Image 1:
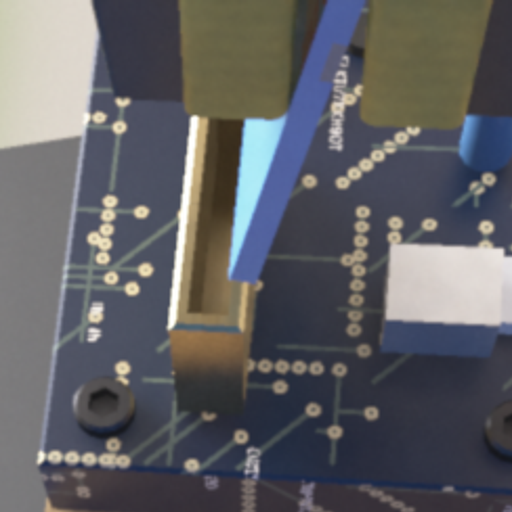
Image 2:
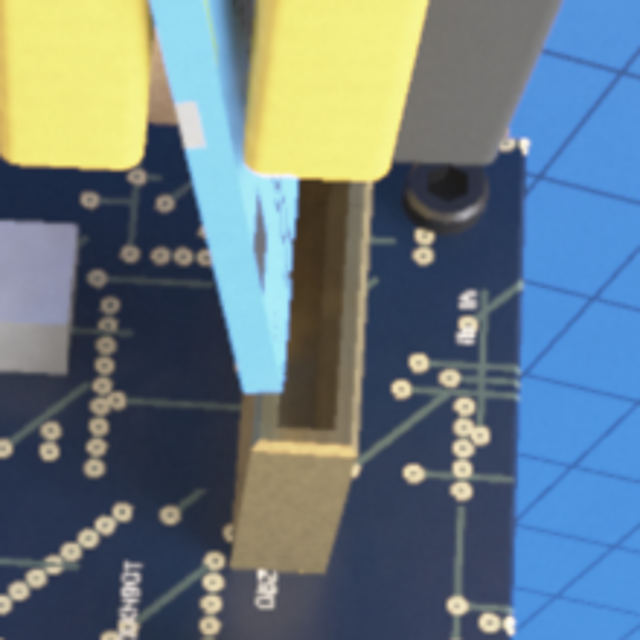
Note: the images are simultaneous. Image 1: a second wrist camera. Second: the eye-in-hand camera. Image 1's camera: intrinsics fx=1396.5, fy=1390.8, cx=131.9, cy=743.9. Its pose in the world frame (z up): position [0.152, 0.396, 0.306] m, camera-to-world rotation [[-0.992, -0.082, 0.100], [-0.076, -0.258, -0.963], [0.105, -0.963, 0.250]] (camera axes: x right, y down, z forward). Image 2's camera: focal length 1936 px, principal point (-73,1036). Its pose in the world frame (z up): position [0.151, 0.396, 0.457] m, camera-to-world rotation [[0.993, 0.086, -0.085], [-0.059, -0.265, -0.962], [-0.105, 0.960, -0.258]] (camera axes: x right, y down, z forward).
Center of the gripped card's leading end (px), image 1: (254,156)
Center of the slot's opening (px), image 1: (221,178)
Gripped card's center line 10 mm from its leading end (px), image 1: (286,62)
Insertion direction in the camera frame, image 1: [0.08, 0.26, 0.96]
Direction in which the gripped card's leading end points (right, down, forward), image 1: [-0.15, 0.29, 0.95]
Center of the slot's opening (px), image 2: (318,239)
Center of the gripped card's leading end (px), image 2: (277,202)
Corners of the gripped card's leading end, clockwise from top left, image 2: (273,22), (309,18), (282,392), (244,394)
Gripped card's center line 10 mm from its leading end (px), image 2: (256,83)
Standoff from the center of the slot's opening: 3 mm
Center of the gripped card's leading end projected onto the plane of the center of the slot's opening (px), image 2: (272,236)
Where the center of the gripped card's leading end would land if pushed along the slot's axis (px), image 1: (254,180)

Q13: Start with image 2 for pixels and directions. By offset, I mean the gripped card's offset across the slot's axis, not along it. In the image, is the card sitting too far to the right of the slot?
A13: No

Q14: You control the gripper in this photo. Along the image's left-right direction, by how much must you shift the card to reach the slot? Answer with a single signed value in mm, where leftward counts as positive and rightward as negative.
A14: -3 mm

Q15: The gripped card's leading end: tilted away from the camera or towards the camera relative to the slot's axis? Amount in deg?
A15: 5° away

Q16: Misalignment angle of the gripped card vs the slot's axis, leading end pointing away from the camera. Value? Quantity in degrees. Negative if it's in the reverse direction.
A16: 5

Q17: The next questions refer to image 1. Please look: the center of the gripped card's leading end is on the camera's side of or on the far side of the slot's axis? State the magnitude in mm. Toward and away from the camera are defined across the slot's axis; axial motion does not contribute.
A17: 0 mm

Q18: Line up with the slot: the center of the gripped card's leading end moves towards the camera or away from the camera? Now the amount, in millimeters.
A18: 0 mm
